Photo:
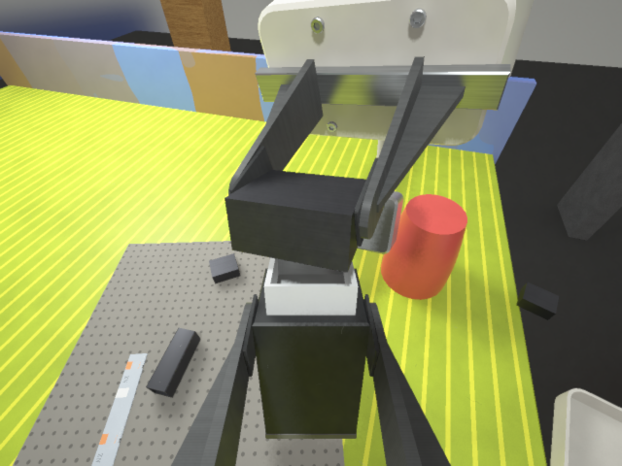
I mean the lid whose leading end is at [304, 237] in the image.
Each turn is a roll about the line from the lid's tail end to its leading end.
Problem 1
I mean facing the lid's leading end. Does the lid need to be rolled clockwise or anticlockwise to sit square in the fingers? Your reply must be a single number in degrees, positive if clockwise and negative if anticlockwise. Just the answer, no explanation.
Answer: -6
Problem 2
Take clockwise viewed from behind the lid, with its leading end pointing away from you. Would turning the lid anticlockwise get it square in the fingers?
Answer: No
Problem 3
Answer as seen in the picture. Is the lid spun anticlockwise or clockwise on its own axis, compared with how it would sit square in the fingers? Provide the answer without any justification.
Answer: Anticlockwise
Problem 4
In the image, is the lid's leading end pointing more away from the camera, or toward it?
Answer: Away
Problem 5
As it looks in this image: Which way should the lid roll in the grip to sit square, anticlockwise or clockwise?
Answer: Clockwise
